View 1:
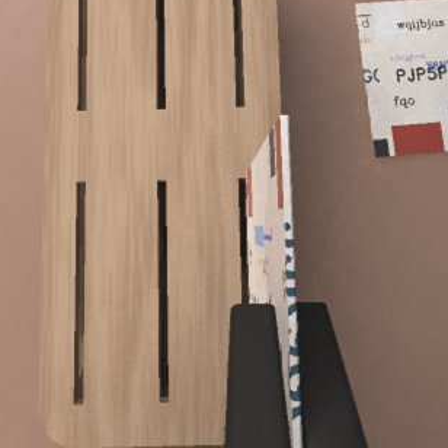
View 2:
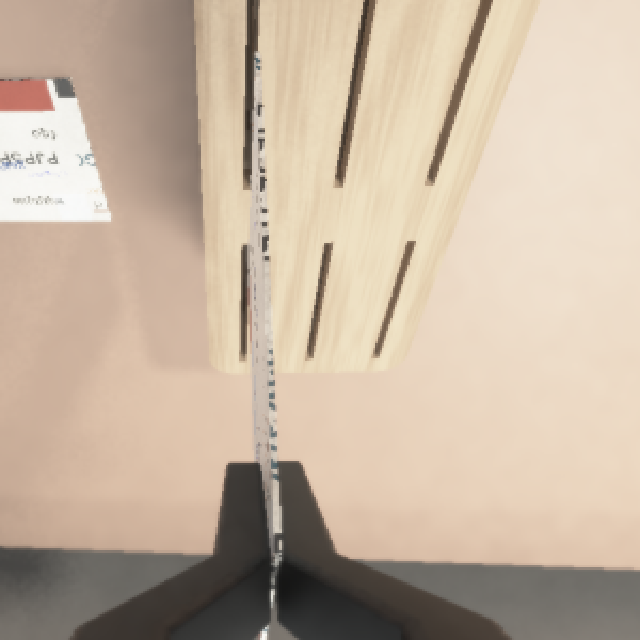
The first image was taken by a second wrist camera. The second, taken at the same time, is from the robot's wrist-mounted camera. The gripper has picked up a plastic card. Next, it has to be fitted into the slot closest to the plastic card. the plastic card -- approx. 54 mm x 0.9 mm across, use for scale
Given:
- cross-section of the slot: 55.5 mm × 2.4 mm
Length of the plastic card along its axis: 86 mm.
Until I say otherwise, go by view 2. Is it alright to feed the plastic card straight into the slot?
Yes. It's lined up and straight, so guide it straight in.
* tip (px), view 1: (251, 294)
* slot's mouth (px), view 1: (245, 286)
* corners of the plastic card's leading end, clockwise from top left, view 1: (245, 179), (249, 179), (257, 416), (253, 416)
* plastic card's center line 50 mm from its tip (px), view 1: (268, 325)
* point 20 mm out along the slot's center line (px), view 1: (249, 293)
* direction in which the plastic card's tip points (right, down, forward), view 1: [0.00, 0.18, 0.98]
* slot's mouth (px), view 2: (250, 88)
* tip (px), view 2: (253, 178)
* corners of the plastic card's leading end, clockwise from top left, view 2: (254, 59), (260, 59), (252, 266), (248, 266)
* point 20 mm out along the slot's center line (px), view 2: (253, 162)
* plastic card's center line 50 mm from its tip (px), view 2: (261, 404)
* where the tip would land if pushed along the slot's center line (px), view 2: (250, 88)
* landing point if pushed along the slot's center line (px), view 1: (246, 286)
